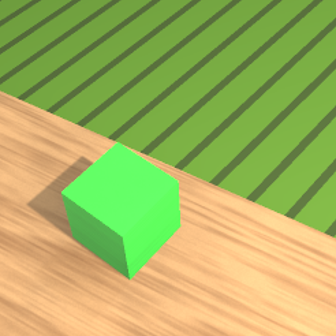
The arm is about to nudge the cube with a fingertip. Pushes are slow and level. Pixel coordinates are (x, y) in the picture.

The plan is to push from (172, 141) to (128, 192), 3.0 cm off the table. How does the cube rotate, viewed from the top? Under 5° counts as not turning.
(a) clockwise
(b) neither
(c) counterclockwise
b
